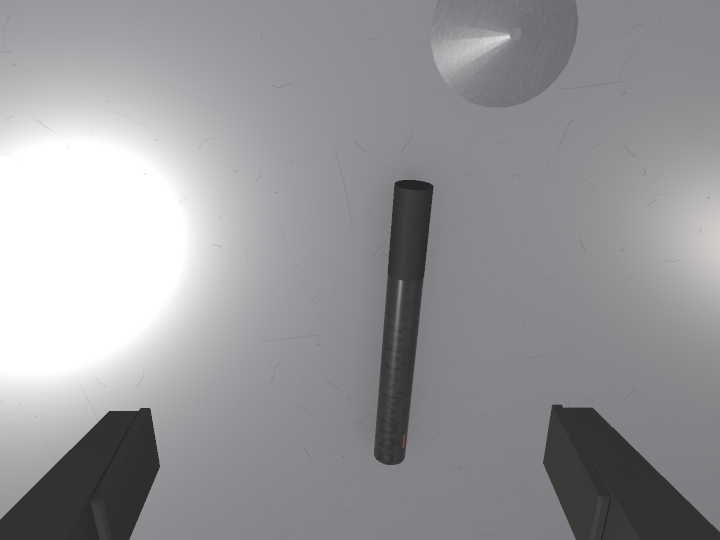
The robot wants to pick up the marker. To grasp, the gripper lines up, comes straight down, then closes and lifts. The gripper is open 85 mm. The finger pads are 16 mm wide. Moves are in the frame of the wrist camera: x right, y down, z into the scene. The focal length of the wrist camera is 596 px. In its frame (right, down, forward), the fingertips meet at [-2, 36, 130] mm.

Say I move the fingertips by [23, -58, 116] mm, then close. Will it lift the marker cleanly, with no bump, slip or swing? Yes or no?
No
